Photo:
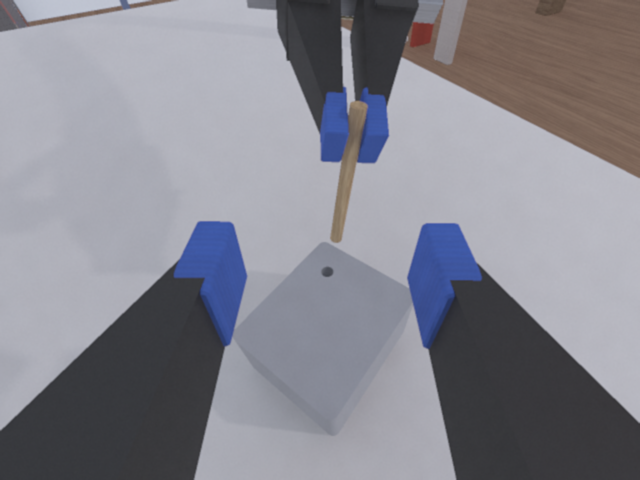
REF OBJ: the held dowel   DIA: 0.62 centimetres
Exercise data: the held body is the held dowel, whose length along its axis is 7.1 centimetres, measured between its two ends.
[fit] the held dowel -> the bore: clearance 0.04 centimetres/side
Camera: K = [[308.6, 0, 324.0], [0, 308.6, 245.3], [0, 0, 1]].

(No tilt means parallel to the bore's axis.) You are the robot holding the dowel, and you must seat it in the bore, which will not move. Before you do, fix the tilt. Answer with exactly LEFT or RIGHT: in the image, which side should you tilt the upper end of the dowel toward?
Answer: LEFT
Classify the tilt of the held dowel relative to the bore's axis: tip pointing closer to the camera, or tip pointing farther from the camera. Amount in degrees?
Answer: 0°
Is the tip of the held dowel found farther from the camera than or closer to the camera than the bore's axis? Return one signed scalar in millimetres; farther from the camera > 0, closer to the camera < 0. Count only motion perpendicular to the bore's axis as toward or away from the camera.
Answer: +9.4
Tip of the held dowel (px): [335, 238]
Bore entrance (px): [327, 271]
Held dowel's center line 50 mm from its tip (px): [349, 156]
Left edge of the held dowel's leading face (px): [330, 238]
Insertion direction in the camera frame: [0.05, 0.64, 0.77]
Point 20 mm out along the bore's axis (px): [325, 248]
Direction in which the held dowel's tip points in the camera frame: [-0.08, 0.63, 0.77]
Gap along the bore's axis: 16.5 mm
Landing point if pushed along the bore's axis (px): [336, 257]
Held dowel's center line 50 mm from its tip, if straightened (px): [333, 156]
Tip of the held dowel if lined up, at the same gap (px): [325, 253]
